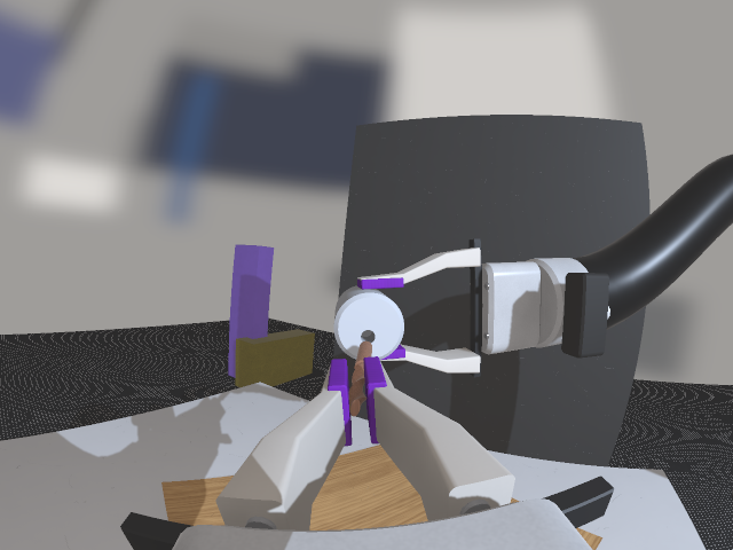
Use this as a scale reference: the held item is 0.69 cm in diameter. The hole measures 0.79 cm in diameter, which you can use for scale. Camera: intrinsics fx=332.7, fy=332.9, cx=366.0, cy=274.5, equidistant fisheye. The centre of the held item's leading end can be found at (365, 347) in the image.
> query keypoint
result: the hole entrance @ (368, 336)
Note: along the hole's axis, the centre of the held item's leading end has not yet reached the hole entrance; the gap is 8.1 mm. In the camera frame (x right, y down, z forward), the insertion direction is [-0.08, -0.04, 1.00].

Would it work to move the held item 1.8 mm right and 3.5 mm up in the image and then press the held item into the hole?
No. Tilt the held item's rear end 7 degrees right and 3 degrees up in the image, pivoting on its leading end. Then make that move, and push it straight in.
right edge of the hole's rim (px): (375, 336)
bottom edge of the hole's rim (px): (368, 343)
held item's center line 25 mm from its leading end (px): (363, 363)
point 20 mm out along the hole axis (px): (371, 346)
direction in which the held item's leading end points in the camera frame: [0.05, -0.09, 0.99]
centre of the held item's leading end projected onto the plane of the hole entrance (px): (364, 343)
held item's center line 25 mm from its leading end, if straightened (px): (370, 361)
